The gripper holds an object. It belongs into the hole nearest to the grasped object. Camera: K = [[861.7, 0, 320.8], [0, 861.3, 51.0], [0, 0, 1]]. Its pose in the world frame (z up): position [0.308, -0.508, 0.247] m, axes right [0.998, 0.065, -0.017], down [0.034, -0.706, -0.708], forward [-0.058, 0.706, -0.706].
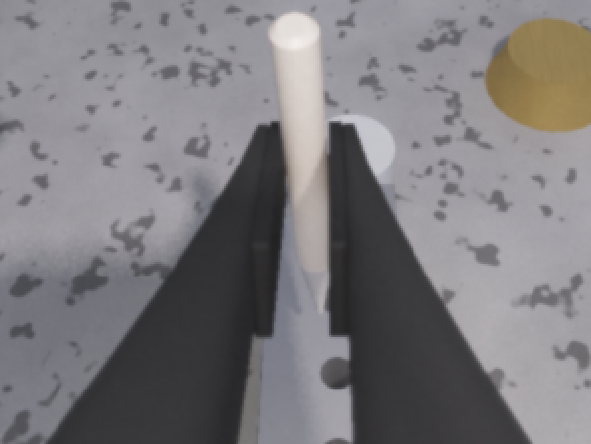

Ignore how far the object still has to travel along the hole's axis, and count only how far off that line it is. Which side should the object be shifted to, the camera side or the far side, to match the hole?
The camera side, 2 mm.
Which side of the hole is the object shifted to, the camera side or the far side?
The far side, 2 mm.
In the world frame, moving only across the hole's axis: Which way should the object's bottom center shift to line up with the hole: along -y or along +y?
-y
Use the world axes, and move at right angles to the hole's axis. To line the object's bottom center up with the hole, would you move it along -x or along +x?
+x
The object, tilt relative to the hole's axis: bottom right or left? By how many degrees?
right, 1.6°
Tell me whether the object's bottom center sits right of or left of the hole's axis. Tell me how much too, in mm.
left, 3 mm
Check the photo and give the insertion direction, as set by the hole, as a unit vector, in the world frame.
[0.00, 0.00, -1.00]
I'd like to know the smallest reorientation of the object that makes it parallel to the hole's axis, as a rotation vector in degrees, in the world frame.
[0, 2, 0]
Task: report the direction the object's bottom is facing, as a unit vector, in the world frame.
[0.03, 0.00, -1.00]
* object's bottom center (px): [320, 311]
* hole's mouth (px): [337, 373]
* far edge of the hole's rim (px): [337, 356]
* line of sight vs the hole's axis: 24.6°
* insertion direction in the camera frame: [0.02, 0.71, 0.71]
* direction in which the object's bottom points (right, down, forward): [0.05, 0.71, 0.71]
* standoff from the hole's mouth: 23 mm
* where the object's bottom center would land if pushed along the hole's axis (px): [322, 363]
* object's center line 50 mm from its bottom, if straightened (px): [314, 158]
